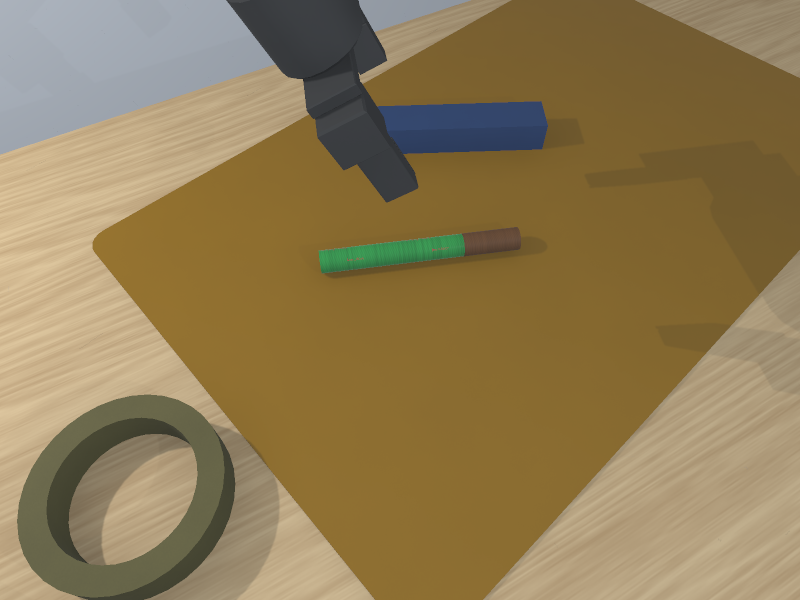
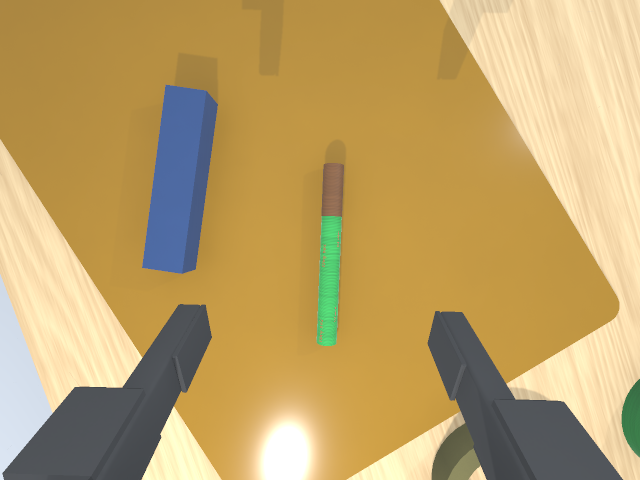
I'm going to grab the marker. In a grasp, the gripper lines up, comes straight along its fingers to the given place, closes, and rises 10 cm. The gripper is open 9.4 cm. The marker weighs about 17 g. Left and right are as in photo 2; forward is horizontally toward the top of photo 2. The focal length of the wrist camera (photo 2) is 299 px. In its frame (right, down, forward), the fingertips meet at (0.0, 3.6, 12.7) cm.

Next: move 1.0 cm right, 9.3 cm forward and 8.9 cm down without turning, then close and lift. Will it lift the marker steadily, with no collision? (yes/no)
no
